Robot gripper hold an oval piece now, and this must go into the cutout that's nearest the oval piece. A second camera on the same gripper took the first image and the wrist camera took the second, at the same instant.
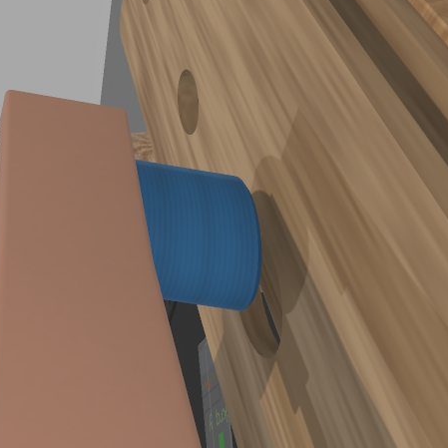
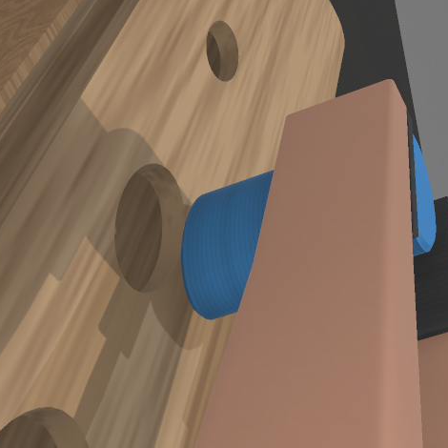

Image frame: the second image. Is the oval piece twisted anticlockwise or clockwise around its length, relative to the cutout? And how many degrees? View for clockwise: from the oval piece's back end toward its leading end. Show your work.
Across its leading end, its midline runs from [185, 224] to [226, 284]
Matched to the cutout, that would run from [185, 224] to [226, 284]
So it's rolled about 0°
So: 0°
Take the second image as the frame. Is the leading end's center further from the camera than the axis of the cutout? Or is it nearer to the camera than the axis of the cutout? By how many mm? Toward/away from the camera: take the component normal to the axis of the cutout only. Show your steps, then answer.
The second image: leading end at [206, 255], cutout at [151, 225]
The first image: leading end at [240, 241], cutout at [255, 287]
Let g be the gap along the axis, d the offset away from the second image's camera, and s the offset downward in the second image
s ≈ 6.1 mm
In the second image it looks 5.5 mm out along the axis: 0.85 g + 0.53 d - 0.01 s = 5.5
In the first image it looks -5.6 mm across the axis (down is positive): -0.97 d - 0.24 s = -5.6
Solving: g = 3.9 mm, d = 4.3 mm
So: 4.3 mm further
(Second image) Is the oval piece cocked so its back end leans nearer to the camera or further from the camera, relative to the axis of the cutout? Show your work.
If it were straight, the oval piece would be seen about 60° from end-on
It's seen about 65° from end-on
Its back end leans 65 - 60 = 5° further from the camera, so its leading end points nearer to the camera
So: further
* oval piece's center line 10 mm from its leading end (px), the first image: [164, 229]
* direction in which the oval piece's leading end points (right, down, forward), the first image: [0.98, 0.17, 0.10]
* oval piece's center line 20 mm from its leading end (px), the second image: [341, 210]
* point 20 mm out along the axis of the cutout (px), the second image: [283, 179]
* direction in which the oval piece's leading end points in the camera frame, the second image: [-0.92, 0.33, 0.20]
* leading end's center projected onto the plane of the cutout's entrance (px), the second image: [181, 263]
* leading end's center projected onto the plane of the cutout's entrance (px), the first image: [270, 243]
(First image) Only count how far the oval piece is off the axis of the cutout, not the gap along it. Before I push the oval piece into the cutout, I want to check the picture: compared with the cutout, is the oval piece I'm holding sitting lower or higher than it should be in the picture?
higher
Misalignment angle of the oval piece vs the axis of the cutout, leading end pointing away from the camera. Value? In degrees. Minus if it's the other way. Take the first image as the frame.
-1
